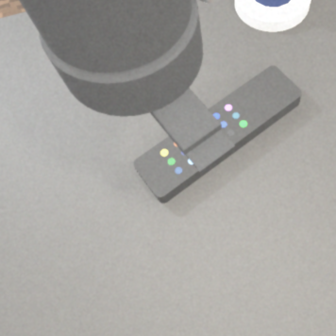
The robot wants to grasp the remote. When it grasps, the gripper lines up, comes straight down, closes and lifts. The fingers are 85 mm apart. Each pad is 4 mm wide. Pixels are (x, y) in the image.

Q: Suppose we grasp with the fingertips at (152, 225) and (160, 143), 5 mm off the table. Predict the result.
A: It slips out as the fingers close.
